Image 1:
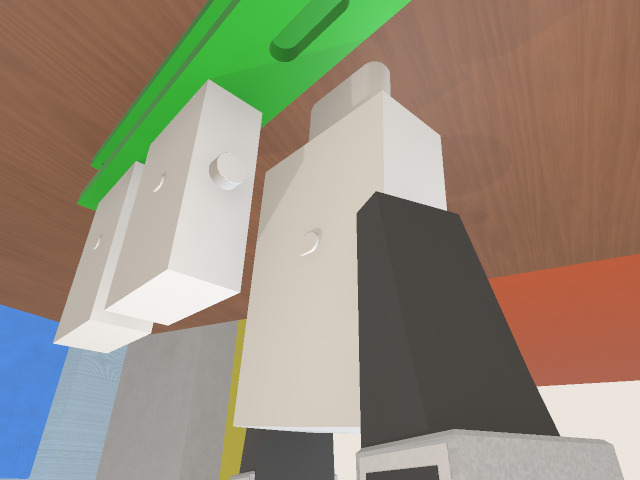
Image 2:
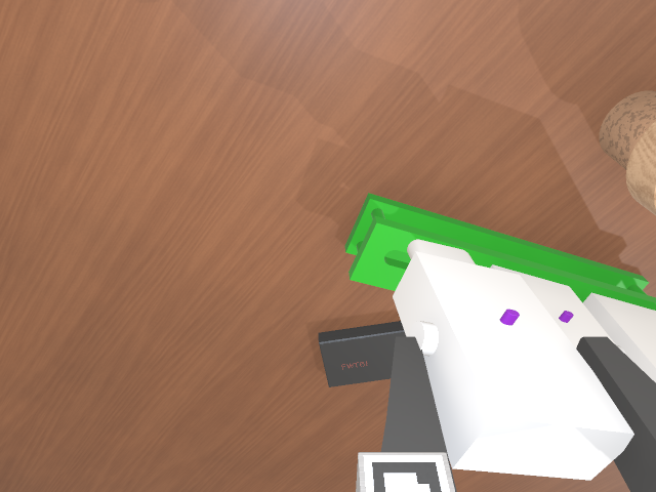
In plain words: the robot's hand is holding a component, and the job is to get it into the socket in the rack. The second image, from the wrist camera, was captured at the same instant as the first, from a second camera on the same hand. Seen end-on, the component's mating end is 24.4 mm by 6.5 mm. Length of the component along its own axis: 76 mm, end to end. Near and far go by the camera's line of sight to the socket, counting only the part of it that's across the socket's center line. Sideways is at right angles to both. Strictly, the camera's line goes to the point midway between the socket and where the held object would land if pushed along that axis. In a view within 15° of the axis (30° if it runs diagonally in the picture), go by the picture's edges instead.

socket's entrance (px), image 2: [414, 263]
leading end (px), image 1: [348, 91]

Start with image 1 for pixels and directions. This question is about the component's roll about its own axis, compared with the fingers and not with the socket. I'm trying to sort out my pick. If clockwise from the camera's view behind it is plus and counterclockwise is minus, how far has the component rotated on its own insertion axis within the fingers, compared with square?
18.3°

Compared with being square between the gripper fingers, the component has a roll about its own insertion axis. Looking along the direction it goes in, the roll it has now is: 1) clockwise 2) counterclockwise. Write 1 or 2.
1
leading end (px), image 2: [437, 251]

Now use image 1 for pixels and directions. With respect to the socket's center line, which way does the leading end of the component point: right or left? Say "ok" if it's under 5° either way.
ok
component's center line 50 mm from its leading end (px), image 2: [496, 358]
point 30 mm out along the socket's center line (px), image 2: [433, 315]
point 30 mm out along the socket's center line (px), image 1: [300, 120]
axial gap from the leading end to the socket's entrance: 11.2 mm
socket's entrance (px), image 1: [306, 26]
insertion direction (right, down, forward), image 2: [-0.05, -0.55, 0.83]

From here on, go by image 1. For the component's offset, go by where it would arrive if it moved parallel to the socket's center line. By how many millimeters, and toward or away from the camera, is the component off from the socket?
9.3 mm away from the camera.

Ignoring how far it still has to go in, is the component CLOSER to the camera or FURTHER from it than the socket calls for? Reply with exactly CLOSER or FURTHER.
FURTHER
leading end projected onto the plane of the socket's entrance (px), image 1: [347, 60]
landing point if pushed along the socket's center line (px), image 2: [430, 234]

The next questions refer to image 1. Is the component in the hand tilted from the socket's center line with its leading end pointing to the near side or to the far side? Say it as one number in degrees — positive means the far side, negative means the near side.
-2.8
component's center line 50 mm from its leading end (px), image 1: [342, 284]

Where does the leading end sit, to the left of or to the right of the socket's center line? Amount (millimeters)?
right, 10.4 mm

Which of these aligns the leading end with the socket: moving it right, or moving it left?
left

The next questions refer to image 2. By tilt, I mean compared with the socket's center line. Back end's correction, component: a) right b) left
b

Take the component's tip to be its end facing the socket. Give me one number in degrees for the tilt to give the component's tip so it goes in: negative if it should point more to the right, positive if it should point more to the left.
-2.8°
